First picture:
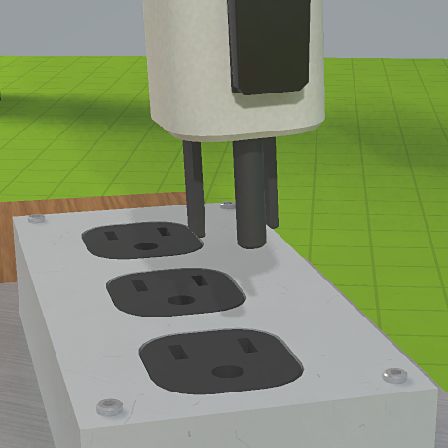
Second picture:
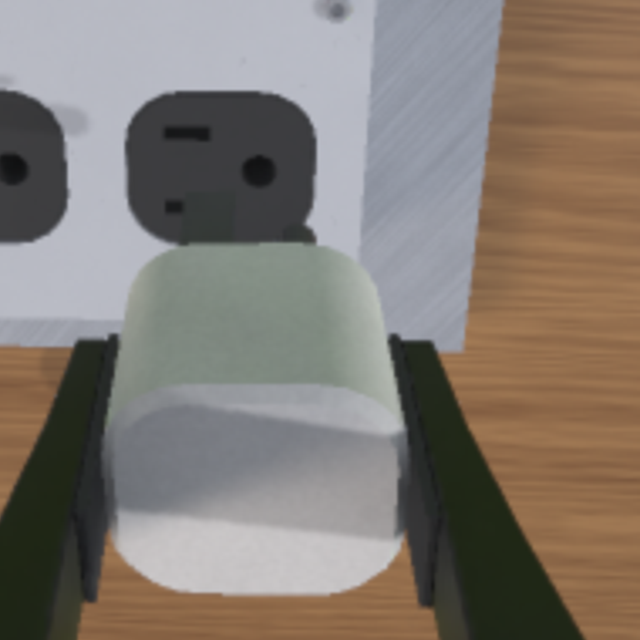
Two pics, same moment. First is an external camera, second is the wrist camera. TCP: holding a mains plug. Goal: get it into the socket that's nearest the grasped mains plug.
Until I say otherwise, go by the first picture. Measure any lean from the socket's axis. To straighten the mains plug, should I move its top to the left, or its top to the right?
Top to the right
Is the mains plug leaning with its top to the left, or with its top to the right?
Top to the left
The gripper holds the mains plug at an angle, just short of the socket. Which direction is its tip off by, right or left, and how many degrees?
Right, 2 degrees
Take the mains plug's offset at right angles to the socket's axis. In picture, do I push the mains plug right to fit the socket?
No
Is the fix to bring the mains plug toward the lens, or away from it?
Away from the lens, 3.2 mm.
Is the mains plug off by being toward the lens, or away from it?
Toward the lens, 3.2 mm.
